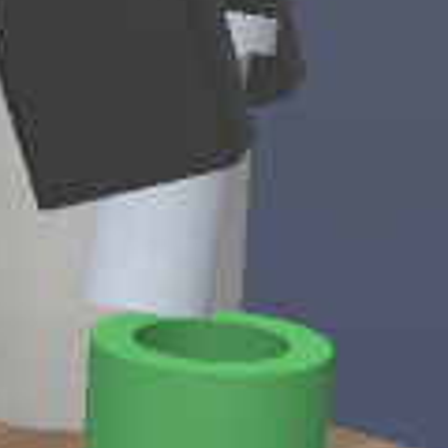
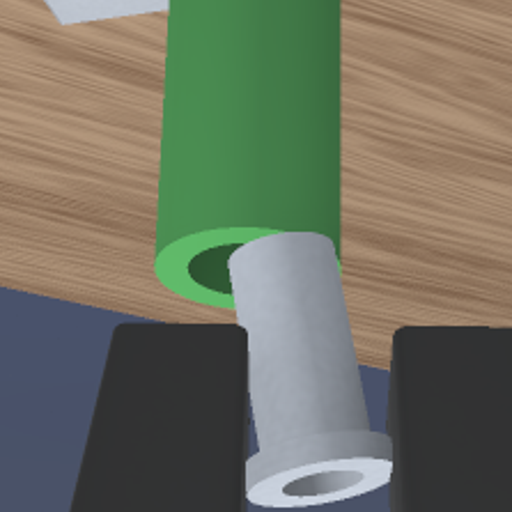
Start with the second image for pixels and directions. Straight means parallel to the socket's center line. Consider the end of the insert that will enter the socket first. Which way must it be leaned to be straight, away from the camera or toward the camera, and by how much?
Away from the camera, 3°
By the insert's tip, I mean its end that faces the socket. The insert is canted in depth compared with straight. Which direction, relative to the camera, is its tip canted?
Toward the camera
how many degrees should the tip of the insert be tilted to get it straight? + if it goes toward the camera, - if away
-3°
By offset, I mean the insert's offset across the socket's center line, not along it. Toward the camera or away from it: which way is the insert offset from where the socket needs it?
Toward
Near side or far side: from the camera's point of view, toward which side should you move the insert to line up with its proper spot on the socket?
Far side
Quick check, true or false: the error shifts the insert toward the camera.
True
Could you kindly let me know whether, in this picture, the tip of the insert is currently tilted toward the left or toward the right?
The tip is tilted toward the left.
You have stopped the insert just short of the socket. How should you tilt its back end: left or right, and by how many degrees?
Left, 10°
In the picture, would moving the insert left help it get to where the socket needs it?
Yes
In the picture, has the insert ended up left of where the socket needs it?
No
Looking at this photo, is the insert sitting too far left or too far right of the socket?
It's sitting too far right.
